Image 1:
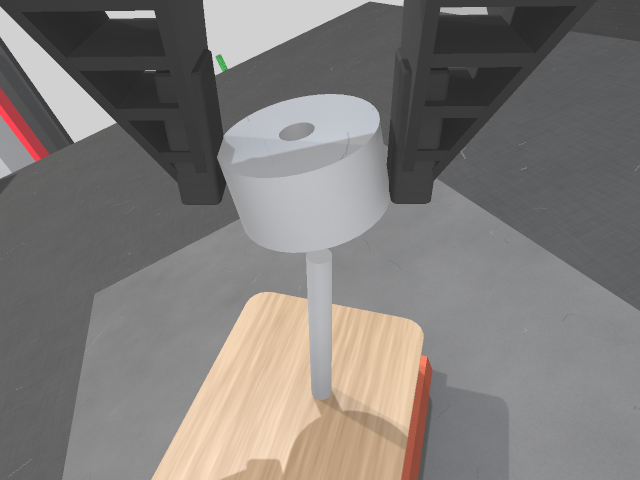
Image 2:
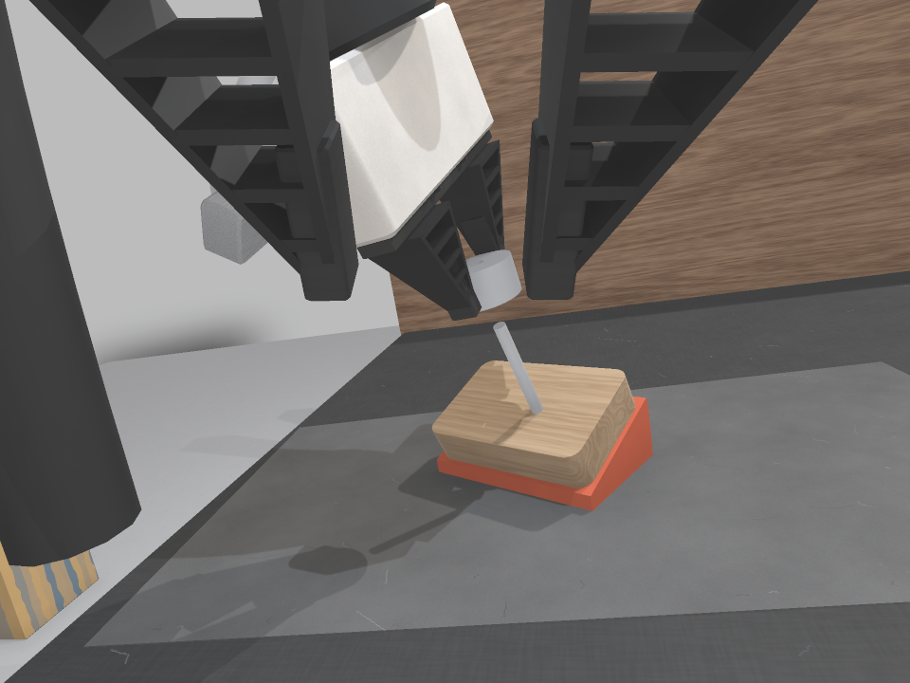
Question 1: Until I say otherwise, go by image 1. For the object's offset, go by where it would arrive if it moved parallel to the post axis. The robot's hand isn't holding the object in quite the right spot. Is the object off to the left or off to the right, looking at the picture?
It's off to the left.

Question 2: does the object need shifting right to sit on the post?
yes

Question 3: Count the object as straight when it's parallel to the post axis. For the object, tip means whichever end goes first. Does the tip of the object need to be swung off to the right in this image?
No.

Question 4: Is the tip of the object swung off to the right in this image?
Yes.

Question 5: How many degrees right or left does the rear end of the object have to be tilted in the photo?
11° right.
